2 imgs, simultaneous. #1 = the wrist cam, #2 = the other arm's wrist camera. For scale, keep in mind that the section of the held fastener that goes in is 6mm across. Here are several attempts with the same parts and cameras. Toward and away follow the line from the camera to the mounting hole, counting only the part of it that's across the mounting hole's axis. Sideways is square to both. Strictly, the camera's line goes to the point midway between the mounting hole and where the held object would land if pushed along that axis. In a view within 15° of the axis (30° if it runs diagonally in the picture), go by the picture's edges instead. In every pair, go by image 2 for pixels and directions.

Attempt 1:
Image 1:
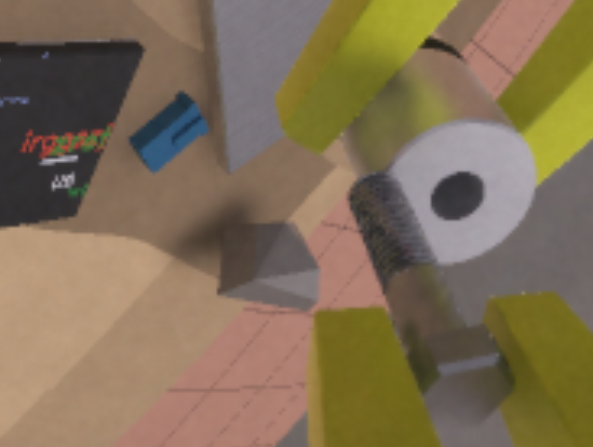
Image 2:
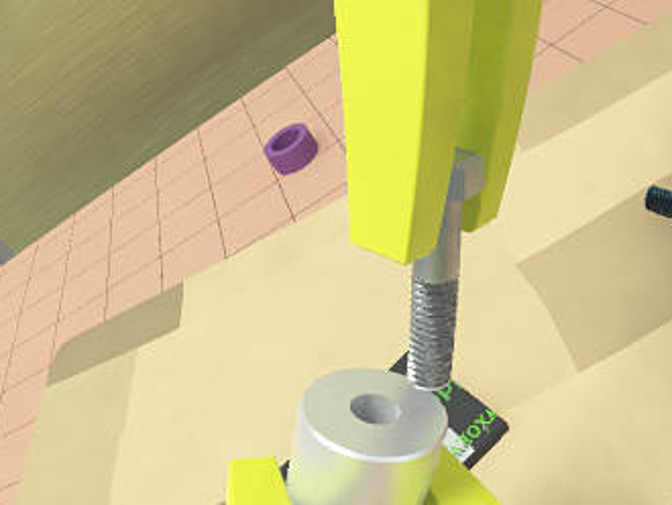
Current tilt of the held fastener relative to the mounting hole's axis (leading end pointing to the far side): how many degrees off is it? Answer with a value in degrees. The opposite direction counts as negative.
0
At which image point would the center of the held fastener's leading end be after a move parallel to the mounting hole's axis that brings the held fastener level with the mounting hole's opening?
(427, 383)

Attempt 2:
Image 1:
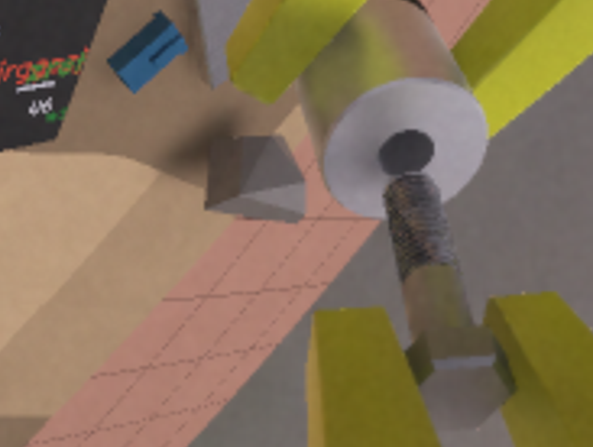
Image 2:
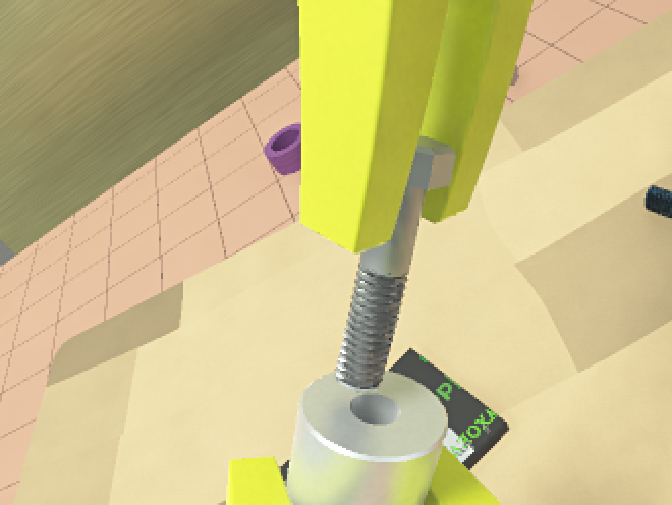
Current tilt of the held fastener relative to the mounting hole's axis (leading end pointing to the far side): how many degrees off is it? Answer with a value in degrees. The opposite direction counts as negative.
-5
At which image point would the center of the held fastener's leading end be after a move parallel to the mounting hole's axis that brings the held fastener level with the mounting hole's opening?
(353, 397)

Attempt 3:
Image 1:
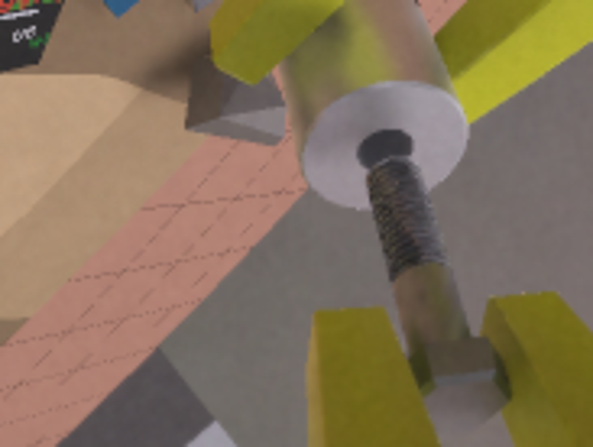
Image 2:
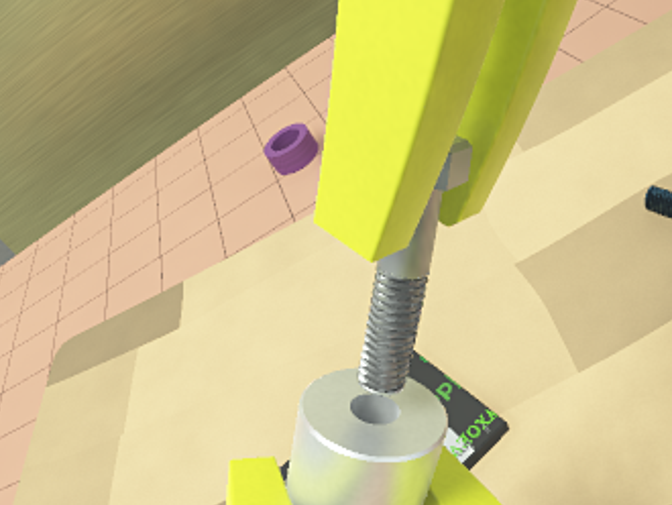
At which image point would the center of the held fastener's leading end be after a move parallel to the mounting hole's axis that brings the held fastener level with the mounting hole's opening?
(375, 408)
